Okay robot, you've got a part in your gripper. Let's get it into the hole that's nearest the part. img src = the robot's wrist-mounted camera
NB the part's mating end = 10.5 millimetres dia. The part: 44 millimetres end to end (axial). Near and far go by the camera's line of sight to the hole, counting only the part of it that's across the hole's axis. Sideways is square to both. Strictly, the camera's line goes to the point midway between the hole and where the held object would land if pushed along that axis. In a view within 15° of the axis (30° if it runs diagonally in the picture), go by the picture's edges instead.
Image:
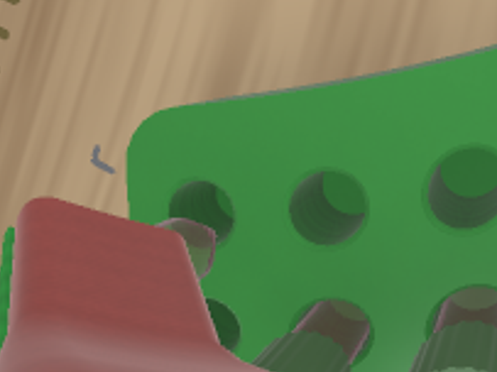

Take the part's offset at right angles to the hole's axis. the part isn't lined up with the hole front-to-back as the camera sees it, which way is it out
forward, toward the camera

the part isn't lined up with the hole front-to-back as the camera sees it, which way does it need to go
back, away from the camera

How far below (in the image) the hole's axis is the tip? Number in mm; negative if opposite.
3.7

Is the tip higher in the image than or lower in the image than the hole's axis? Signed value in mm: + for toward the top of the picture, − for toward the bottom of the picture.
-3.7

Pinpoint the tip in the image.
(208, 235)

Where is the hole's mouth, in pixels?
(197, 216)

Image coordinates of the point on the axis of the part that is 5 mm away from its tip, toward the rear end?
(194, 243)

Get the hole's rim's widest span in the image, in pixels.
69 px

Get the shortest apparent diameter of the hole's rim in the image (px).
64 px

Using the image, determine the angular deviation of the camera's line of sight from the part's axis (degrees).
28 deg

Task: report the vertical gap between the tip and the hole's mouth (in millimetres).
3.5 mm

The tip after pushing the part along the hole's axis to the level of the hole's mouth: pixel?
(218, 229)

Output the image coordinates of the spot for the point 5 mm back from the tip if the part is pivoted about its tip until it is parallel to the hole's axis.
(193, 243)

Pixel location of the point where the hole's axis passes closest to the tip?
(187, 221)
